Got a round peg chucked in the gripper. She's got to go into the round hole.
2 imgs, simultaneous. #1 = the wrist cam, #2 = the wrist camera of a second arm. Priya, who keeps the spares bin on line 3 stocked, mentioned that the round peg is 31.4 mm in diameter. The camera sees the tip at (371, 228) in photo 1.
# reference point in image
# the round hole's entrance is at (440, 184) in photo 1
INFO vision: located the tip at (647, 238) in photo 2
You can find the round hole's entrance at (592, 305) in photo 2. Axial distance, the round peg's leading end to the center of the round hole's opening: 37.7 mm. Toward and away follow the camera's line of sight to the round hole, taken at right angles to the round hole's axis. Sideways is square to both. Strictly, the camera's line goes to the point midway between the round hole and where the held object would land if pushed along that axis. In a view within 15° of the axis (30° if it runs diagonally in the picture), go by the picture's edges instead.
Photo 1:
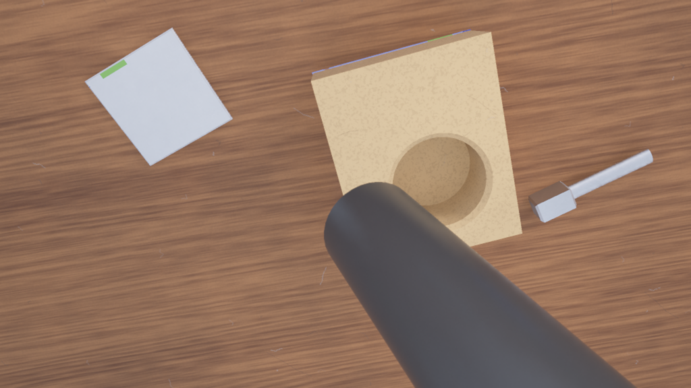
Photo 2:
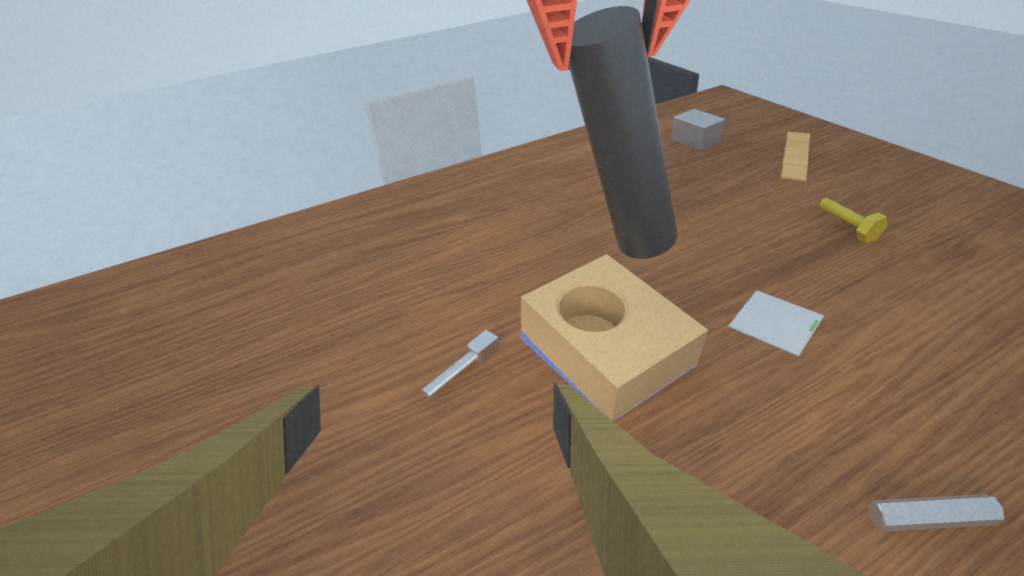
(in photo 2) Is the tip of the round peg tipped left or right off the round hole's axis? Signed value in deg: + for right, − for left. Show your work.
Tip at (647, 238)
50 mm back along its center line: (629, 160)
If it were straight, that would be at (662, 153)
The difference has a component of 31.5 px left
At about 2.17 px/mm, that's 31.5 / 2.17 = 14.5 mm
Its tail end leans asin(14.5 / 50) = 17° that way, so its tip points right
Answer: 17

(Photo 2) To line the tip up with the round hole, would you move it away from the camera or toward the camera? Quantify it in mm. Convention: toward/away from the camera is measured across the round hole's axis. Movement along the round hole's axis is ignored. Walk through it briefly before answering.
Photo 2: tip at (647, 238), round hole at (592, 305)
Photo 1: tip at (371, 228), round hole at (440, 184)
Let g be the gap along the axis, d the offset away from photo 2's camera, and s the offset to the right in photo 2
s ≈ 24.0 mm
In photo 2 it looks 38.9 mm out along the axis: 0.72 g + 0.69 d - 0.04 s = 38.9
In photo 1 it looks -25.6 mm across the axis (right is positive): -0.93 d - 0.36 s = -25.6
Solving: g = 37.9 mm, d = 18.2 mm
Answer: Toward, 18.2 mm

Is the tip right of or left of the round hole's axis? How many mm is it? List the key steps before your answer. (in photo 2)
Tip at (647, 238), round hole at (592, 305)
Gap along the axis ≈ 37.7 mm
Pushed straight in, it lands at (637, 290)
Its miss has a component of 42.8 px right
Scale that way ≈ 1.78 px/mm
Offset = 42.8 / 1.78 = 24.0 mm
Answer: Right, 24.0 mm

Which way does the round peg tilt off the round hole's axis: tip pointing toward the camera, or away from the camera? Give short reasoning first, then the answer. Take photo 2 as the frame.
If it were straight, the round peg would be seen about 54° from end-on
It's seen about 48° from end-on
Its tail end leans 54 - 48 = 6° toward the camera, so its tip points away from the camera
Answer: Away
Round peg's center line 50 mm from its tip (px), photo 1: (453, 321)
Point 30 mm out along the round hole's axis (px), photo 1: (459, 212)
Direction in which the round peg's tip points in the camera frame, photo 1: [-0.34, -0.38, 0.86]
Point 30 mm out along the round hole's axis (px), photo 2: (596, 264)
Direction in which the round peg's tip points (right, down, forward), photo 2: [0.33, 0.67, 0.67]
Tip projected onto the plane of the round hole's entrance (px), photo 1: (363, 189)

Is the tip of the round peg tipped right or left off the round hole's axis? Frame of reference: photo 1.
Left

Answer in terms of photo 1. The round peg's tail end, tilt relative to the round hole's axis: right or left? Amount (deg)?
Right, 14°
